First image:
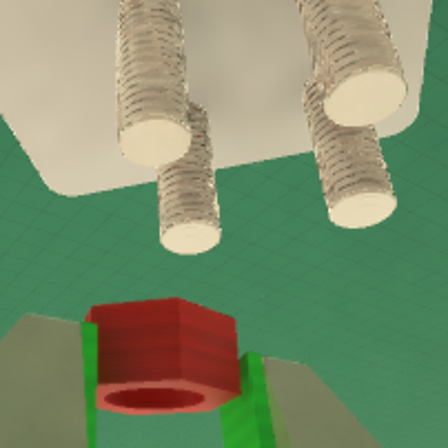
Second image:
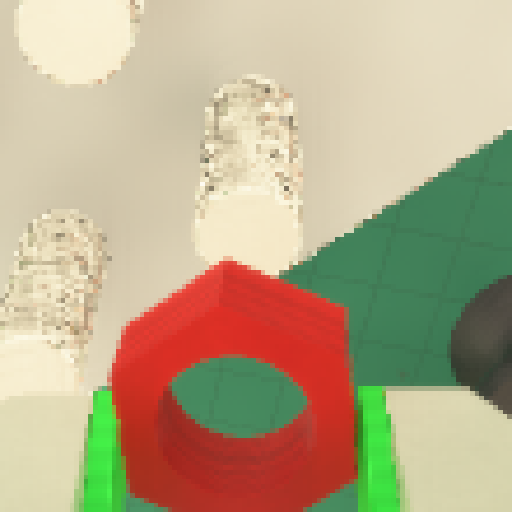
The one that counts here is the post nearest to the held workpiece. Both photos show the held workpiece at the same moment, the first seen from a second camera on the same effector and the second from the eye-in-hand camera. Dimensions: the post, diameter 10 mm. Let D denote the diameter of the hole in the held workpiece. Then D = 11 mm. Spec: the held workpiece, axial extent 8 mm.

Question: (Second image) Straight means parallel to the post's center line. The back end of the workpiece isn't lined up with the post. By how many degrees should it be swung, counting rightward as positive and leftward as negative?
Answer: +2°
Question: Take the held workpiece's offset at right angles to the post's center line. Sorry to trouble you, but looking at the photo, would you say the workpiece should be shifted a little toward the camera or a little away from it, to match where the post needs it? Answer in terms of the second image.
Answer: away
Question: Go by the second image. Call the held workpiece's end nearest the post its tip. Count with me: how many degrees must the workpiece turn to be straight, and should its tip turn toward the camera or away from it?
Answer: 7 degrees, toward the camera.
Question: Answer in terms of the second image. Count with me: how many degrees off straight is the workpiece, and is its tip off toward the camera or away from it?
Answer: 7 degrees, away from the camera.
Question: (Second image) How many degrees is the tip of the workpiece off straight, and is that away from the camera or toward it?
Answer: 7°, away from the camera
